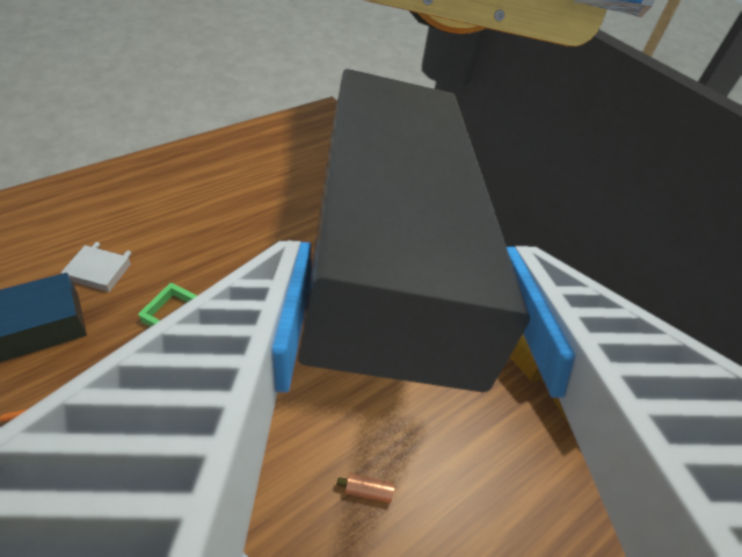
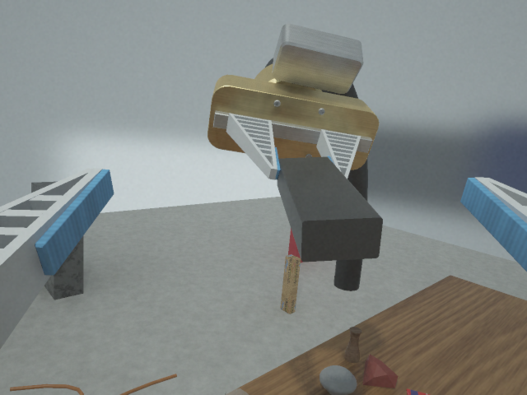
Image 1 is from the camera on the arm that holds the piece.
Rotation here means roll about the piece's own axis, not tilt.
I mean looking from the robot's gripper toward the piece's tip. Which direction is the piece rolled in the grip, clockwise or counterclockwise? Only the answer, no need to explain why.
Clockwise

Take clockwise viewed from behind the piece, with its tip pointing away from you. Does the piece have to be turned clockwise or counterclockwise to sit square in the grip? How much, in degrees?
Counterclockwise, 11°

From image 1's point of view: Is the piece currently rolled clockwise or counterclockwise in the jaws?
Clockwise

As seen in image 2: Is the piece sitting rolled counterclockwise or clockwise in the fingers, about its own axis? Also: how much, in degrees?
Counterclockwise, 11°
